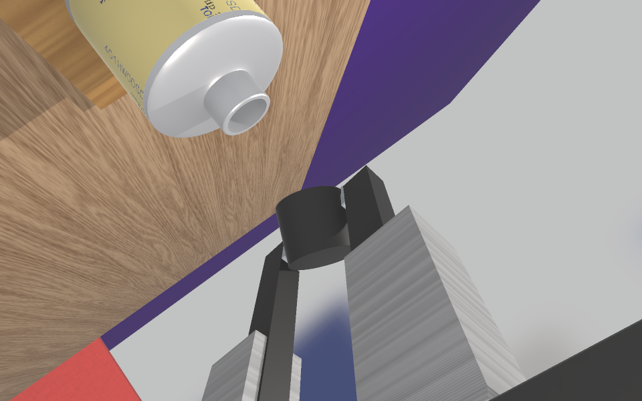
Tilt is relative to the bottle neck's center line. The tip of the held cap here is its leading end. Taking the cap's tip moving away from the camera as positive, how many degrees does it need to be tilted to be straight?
-14°

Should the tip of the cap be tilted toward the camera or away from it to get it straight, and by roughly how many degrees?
Toward the camera, 14°

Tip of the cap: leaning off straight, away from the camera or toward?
Away

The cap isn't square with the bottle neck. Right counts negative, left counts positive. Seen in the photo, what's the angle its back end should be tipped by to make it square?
-22°

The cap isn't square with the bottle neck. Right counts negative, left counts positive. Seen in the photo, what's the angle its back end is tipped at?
22°

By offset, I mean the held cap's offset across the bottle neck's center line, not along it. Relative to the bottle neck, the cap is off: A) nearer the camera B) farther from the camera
B

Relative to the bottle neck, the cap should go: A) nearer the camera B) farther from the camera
A
